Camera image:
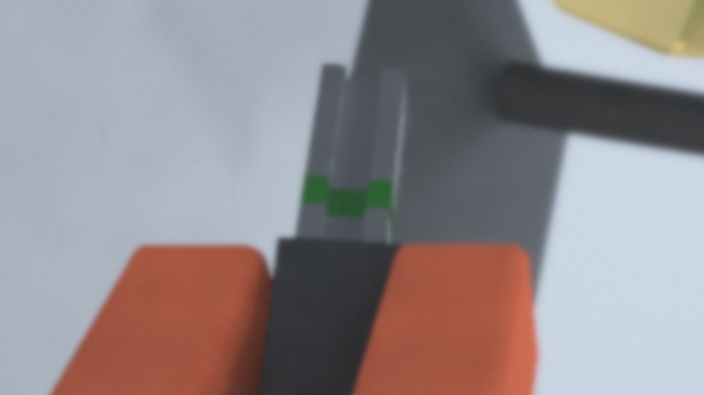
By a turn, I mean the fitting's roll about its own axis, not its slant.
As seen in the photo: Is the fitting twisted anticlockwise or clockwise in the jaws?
Clockwise
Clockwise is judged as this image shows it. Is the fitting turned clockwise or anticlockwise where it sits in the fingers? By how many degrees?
13° clockwise
